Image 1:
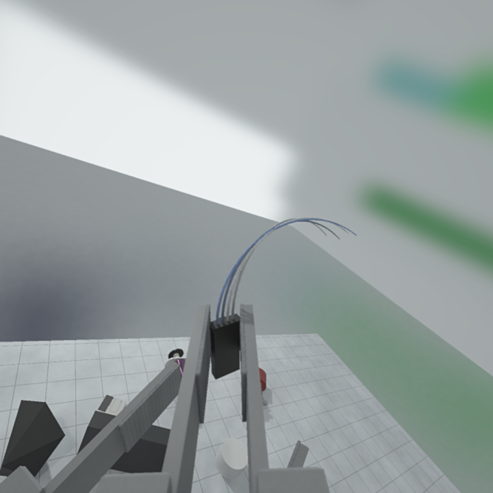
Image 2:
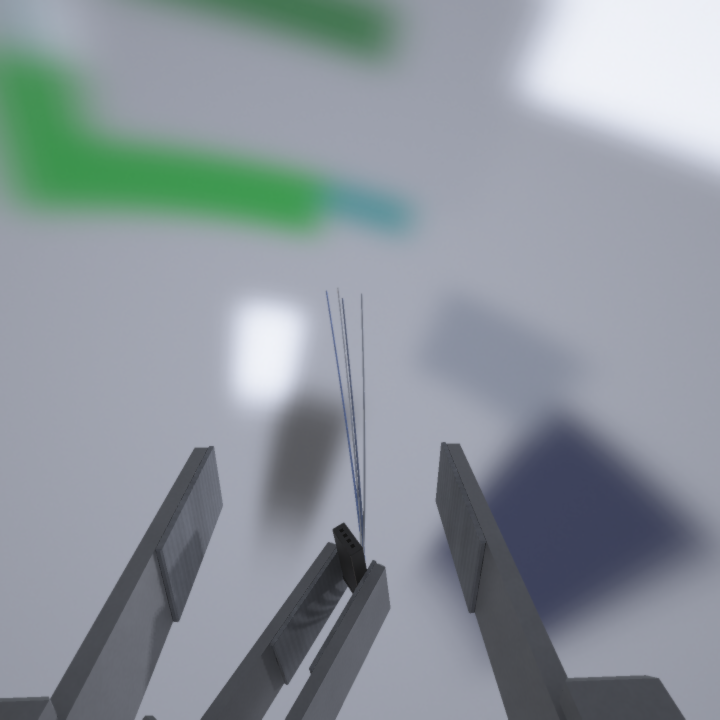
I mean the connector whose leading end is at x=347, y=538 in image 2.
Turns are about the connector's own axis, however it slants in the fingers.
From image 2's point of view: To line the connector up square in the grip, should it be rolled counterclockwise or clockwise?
Counterclockwise
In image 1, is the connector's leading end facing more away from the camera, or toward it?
Away
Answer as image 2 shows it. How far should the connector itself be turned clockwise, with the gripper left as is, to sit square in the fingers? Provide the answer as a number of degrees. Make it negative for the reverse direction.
-28
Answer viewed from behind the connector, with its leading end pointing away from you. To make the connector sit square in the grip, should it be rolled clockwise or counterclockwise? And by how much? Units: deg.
Clockwise, 28 degrees
